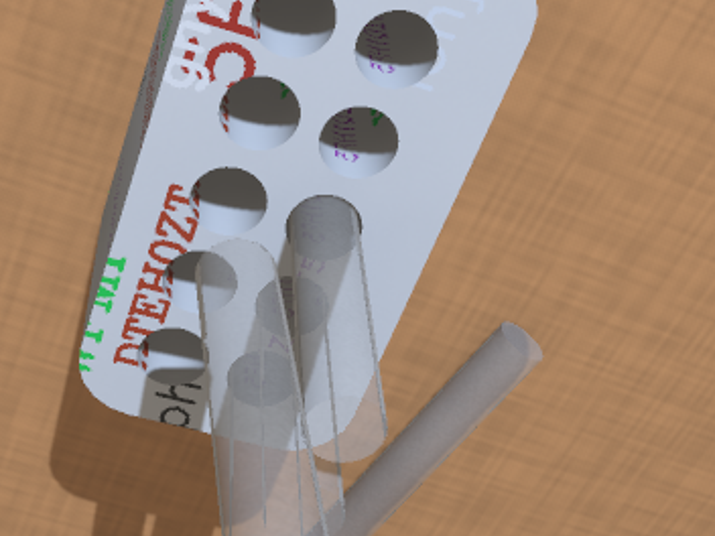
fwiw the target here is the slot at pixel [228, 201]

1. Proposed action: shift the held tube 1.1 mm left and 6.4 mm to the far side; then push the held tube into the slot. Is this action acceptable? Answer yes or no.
No. Tilt the held tube's back end 5° left, pivoting on its tip. Then make that move, and push it straight in.
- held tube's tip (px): (235, 270)
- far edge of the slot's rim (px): (228, 235)
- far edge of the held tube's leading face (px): (235, 300)
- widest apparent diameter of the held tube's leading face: 74 px
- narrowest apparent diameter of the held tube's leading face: 61 px
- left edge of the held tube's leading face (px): (198, 271)
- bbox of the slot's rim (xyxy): [189, 167, 267, 235]
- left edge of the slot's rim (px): (189, 201)
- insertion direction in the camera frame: [-0.05, -0.59, 0.81]
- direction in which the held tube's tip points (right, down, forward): [-0.13, -0.60, 0.79]
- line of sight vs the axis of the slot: 30°
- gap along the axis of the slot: 30.3 mm
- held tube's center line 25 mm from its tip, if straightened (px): (235, 379)
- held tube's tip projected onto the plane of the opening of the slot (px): (235, 166)
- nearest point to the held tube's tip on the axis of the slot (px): (227, 308)
